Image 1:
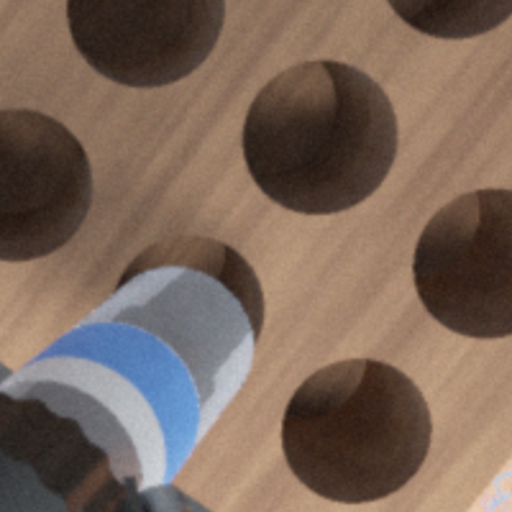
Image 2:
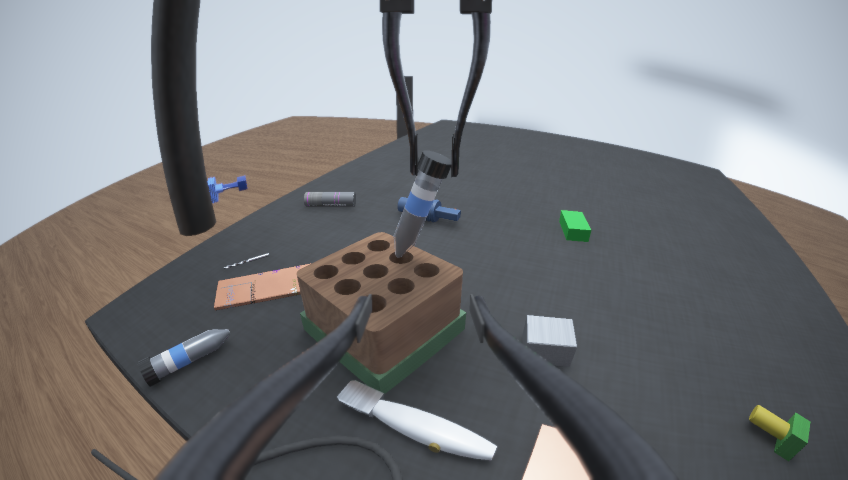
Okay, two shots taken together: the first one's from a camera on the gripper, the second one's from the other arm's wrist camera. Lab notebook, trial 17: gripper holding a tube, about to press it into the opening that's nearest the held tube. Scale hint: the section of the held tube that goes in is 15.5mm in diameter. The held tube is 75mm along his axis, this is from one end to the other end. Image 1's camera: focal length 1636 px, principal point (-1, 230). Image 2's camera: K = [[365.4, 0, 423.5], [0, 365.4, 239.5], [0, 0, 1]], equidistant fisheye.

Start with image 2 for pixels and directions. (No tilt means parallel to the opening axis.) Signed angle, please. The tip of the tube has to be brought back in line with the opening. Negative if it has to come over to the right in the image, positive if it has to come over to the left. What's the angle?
-20.1°
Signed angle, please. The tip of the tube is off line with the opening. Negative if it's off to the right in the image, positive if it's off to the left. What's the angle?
20.1°
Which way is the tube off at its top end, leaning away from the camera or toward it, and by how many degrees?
Toward the camera, 2.3°
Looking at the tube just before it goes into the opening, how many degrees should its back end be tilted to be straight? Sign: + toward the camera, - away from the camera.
-2.3°
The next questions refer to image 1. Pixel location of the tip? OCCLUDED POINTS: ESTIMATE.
(208, 309)
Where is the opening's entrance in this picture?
(188, 310)
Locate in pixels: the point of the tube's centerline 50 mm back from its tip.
(67, 454)
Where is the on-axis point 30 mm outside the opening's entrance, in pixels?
(225, 383)
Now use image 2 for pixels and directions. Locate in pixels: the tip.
(398, 256)
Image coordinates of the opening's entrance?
(401, 257)
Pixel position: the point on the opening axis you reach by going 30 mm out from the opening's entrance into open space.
(400, 217)
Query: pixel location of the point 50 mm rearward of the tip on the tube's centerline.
(423, 192)
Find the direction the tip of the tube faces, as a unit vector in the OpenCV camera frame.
[-0.35, 0.81, 0.47]
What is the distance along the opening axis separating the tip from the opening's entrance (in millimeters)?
0.8 mm
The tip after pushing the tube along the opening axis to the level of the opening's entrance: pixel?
(398, 257)
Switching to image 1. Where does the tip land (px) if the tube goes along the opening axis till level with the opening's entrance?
(207, 307)
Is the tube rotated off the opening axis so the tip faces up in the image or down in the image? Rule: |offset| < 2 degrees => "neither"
neither
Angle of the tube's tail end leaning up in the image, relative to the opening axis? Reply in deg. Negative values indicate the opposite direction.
-1.5
